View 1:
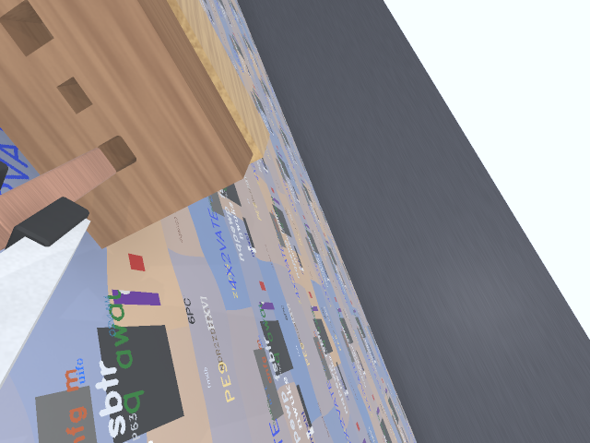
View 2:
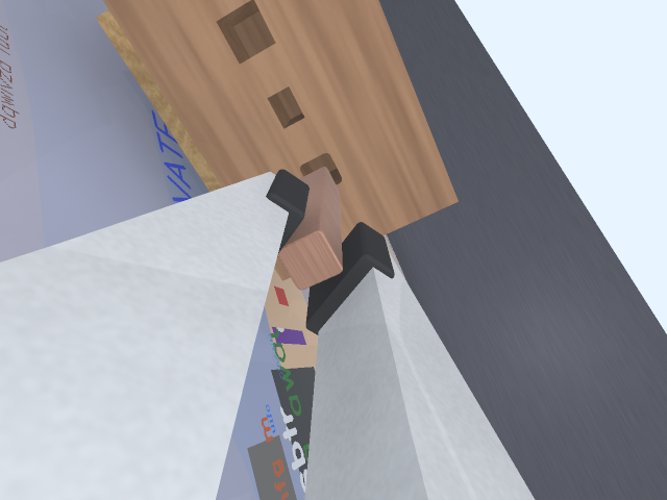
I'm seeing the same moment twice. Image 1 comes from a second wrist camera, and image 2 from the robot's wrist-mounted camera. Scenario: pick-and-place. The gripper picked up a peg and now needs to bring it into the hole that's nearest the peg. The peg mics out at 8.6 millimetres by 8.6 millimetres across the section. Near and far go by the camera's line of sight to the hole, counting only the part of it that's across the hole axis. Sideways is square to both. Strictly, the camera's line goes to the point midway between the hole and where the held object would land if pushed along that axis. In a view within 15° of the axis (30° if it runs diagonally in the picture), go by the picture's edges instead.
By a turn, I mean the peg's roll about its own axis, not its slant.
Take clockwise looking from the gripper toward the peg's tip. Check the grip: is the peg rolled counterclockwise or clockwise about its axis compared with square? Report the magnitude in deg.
Clockwise, 27.9°

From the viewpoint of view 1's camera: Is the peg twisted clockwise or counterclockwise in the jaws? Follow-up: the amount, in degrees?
Clockwise, 27.9°

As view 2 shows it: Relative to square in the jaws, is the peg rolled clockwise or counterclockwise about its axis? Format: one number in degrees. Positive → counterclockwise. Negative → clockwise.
-27.9
